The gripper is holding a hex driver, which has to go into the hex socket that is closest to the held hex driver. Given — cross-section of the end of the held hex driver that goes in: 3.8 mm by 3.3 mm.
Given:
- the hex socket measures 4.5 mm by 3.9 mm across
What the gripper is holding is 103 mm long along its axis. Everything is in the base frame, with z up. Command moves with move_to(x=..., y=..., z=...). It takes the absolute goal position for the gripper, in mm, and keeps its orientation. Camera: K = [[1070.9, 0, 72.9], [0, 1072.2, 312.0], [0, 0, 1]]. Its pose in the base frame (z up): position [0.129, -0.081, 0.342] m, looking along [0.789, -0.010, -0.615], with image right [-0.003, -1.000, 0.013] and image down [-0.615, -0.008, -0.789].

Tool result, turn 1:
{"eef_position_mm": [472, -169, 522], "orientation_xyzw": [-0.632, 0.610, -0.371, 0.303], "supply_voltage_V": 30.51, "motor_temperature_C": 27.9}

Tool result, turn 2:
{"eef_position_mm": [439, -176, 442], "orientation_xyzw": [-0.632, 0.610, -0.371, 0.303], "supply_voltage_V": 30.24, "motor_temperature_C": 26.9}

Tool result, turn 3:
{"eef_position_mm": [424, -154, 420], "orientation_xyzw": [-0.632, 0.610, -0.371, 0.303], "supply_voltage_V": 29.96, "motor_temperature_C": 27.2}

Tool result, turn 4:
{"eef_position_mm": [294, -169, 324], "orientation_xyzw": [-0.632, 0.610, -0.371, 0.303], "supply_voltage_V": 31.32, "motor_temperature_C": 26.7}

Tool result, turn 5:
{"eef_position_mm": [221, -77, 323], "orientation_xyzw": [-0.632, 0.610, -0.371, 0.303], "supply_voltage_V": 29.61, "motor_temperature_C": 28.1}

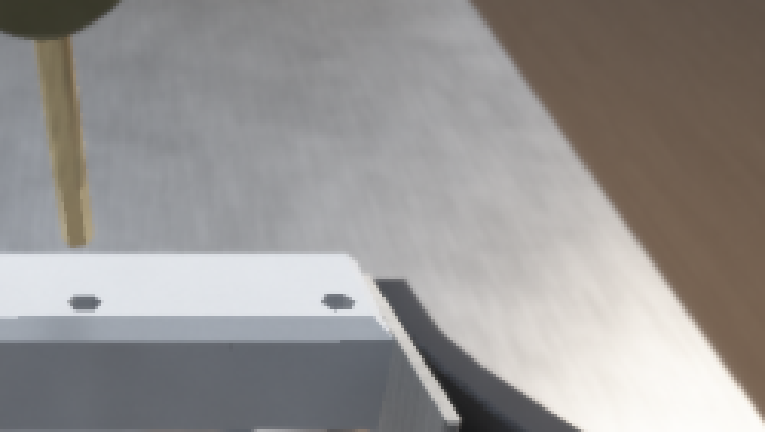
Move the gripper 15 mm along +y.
move_to(x=221, y=-62, z=323)

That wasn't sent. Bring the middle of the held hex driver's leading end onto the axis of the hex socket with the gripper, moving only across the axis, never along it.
move_to(x=224, y=-78, z=323)
